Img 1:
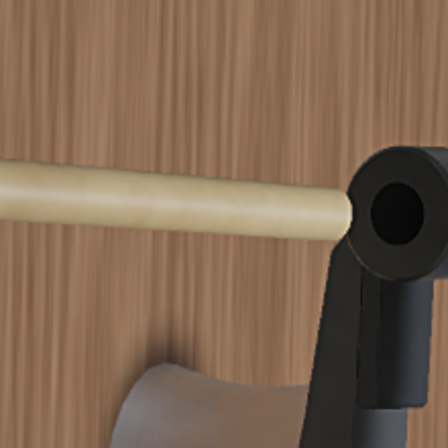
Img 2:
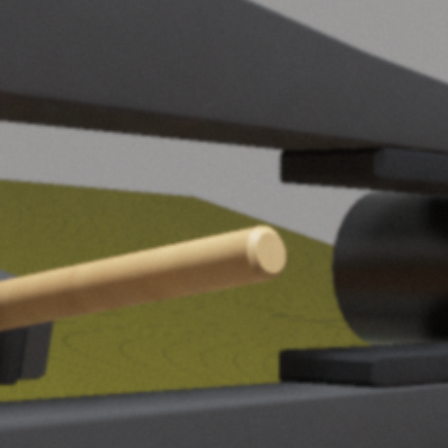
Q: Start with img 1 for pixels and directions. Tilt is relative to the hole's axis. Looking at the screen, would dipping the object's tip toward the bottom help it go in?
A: No
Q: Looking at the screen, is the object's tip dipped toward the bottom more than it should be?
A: Yes
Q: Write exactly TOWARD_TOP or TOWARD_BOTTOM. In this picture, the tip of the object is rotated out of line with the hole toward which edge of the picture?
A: TOWARD_BOTTOM
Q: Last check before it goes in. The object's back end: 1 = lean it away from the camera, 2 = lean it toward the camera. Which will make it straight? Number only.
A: 2
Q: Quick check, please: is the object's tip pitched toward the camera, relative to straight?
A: Yes
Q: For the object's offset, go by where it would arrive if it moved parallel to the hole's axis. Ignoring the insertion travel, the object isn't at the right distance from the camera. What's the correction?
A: Move it farther from the camera.
